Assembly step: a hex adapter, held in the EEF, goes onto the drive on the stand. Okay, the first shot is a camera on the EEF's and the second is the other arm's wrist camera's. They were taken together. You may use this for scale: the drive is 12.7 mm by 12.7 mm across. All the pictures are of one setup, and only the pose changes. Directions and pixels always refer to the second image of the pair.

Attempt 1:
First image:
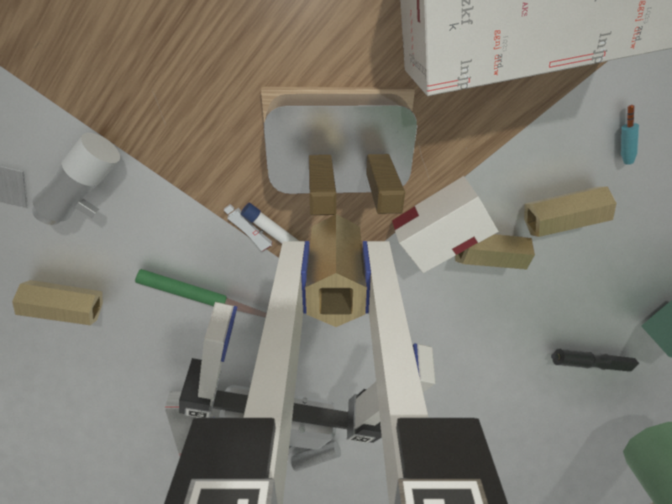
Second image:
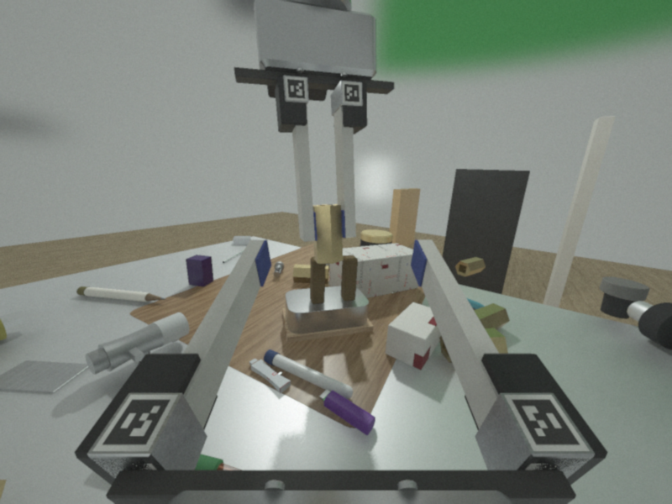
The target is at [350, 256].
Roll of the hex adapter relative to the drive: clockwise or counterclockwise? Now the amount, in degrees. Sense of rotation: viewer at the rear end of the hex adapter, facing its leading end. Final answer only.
counterclockwise, 1°
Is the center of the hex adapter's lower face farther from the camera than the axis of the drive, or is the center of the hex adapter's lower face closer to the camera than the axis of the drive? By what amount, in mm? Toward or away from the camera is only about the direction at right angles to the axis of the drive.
closer, 24 mm
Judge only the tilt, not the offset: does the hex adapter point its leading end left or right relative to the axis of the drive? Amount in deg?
right, 5°
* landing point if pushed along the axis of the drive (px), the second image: [328, 263]
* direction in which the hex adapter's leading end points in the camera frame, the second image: [0.04, 0.98, 0.20]
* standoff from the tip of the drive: 3 mm

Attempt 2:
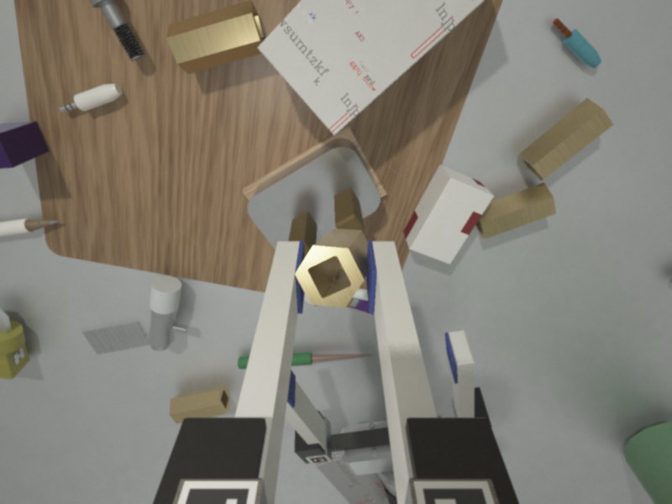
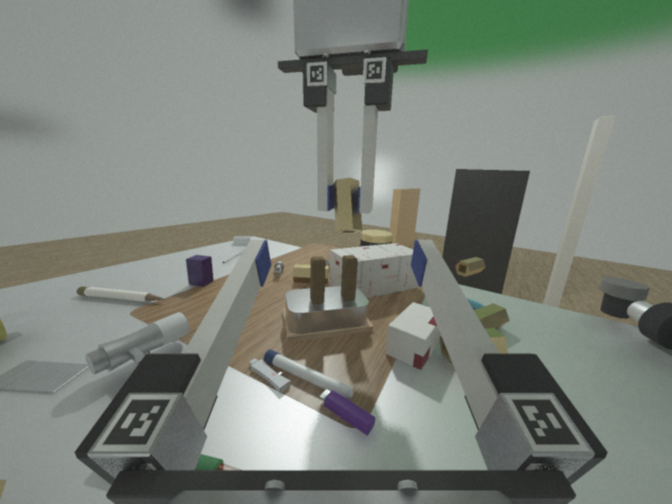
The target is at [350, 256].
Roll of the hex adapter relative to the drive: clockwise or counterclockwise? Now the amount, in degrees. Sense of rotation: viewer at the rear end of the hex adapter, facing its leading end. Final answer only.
clockwise, 2°
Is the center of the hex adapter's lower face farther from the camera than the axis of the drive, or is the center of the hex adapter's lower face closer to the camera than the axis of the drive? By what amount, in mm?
0 mm
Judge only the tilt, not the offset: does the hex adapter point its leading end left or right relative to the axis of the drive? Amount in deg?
right, 7°
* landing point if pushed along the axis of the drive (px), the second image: [347, 256]
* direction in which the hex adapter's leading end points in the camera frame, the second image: [0.06, 0.99, -0.08]
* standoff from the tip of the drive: 25 mm
